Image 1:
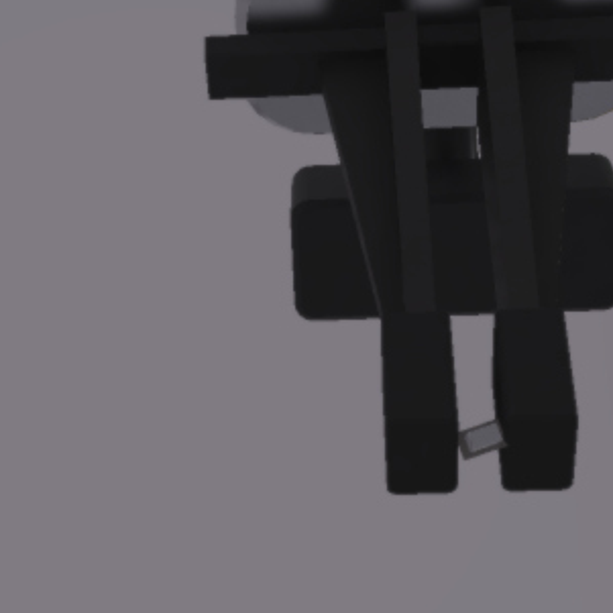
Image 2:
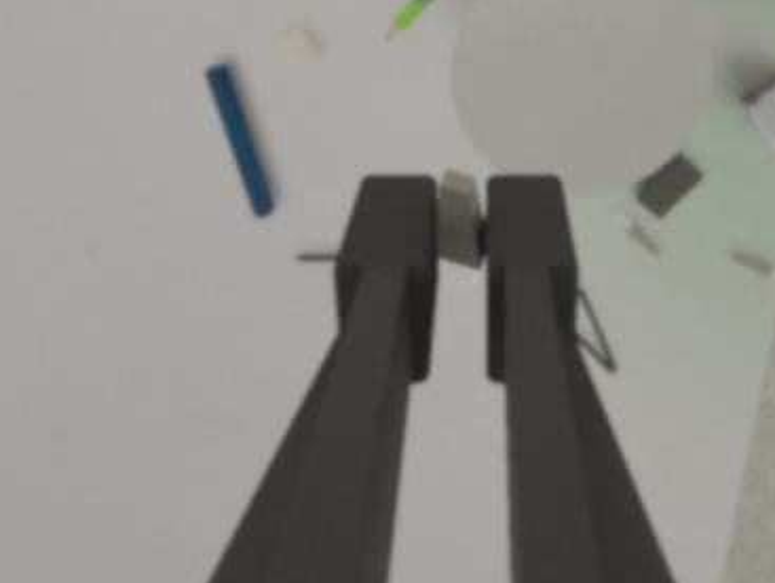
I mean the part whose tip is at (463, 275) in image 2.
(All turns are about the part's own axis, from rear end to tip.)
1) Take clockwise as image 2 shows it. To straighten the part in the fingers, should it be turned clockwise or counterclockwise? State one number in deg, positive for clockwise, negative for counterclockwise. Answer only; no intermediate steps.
-18
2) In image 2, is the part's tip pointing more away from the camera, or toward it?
away
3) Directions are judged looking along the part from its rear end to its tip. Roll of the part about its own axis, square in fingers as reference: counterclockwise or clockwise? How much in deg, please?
clockwise, 18°
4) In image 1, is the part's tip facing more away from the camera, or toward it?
toward
